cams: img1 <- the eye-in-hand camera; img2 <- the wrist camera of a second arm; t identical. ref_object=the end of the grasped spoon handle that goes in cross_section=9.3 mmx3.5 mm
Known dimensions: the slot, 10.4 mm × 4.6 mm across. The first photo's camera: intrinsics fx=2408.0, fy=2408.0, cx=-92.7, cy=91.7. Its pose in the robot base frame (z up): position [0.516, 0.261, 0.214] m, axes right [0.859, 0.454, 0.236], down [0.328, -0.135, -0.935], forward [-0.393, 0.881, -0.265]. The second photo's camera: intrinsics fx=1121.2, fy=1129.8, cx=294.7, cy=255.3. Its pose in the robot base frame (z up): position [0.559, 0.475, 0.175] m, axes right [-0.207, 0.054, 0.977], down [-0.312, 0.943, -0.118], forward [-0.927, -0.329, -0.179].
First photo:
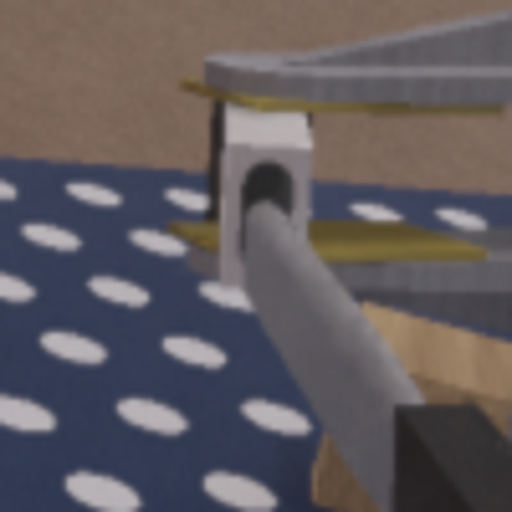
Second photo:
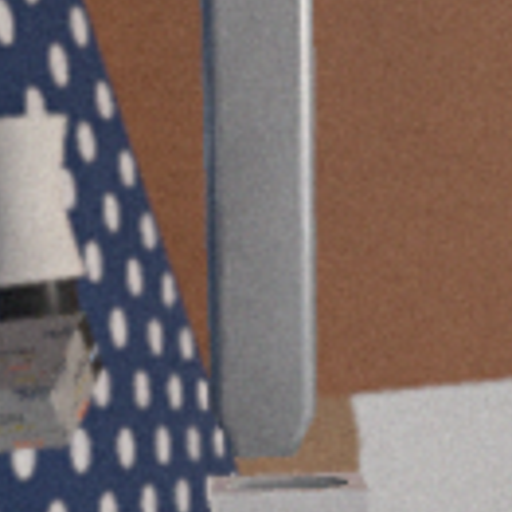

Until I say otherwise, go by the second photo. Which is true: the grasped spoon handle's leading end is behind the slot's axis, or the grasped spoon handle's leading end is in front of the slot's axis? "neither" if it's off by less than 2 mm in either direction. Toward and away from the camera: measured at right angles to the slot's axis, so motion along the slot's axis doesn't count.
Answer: neither

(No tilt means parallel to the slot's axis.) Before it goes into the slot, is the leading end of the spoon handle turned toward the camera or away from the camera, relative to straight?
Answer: away

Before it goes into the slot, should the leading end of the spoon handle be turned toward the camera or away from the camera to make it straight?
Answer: toward

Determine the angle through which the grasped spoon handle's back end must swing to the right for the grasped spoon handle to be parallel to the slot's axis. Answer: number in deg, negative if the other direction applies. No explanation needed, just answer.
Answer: 0
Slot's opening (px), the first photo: (266, 219)
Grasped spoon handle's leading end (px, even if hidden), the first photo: (257, 245)
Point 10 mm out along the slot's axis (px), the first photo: (268, 242)
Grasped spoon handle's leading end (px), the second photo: (264, 453)
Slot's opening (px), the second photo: (288, 483)
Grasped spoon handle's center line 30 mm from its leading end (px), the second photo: (258, 101)
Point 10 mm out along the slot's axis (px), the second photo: (285, 366)
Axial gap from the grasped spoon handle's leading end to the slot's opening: 2.4 mm
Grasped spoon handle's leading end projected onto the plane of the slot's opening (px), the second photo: (265, 482)
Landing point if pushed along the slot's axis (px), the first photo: (257, 240)
